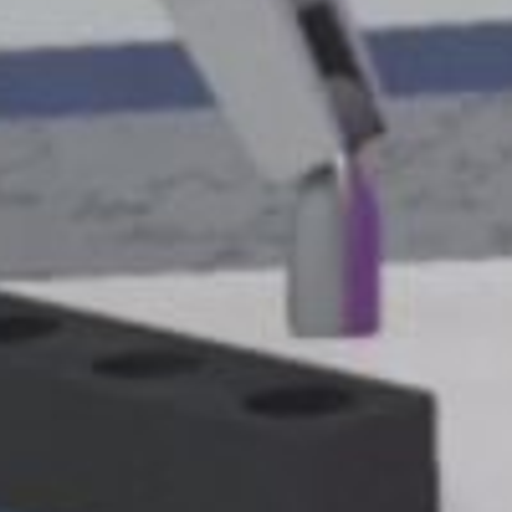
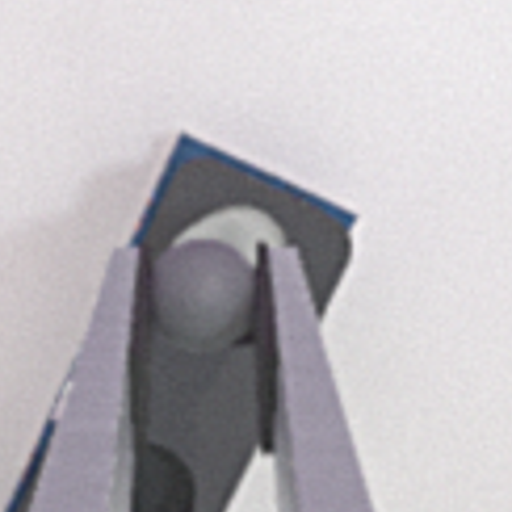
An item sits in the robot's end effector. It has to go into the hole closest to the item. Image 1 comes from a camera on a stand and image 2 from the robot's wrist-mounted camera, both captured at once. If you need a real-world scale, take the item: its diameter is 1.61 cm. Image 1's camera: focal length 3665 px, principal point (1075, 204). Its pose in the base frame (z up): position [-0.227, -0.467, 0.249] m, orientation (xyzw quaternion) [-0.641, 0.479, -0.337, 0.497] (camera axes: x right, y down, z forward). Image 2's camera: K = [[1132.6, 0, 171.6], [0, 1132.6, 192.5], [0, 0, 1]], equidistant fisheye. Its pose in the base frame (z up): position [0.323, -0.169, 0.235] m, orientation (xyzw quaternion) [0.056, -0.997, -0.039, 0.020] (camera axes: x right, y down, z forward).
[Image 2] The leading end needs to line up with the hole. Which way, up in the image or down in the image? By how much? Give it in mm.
Down, 7 mm
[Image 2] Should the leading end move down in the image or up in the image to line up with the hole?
Down
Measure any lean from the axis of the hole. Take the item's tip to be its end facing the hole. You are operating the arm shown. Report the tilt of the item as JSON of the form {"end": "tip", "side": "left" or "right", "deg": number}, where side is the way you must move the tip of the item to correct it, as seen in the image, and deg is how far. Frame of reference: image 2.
{"end": "tip", "side": "left", "deg": 8}
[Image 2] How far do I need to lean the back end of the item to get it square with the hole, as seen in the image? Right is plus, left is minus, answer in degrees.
8°
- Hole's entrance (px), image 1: (300, 401)
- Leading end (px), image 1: (335, 334)
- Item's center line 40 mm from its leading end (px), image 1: (333, 103)
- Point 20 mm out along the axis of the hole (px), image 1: (294, 289)
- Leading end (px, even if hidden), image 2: (239, 256)
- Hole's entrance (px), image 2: (240, 289)
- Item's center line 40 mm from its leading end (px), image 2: (200, 297)
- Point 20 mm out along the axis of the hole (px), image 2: (243, 306)
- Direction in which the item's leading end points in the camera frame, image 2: [0.18, -0.07, 0.98]
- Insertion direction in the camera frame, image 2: [0.03, -0.05, 1.00]
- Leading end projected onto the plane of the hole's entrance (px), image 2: (237, 249)
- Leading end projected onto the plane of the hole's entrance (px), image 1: (338, 402)
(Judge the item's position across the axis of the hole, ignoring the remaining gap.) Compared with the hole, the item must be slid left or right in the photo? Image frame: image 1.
Left
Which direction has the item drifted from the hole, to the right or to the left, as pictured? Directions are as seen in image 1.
It has drifted to the right.
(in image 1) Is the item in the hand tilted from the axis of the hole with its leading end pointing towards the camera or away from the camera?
Towards
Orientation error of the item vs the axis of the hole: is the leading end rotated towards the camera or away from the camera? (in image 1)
Towards
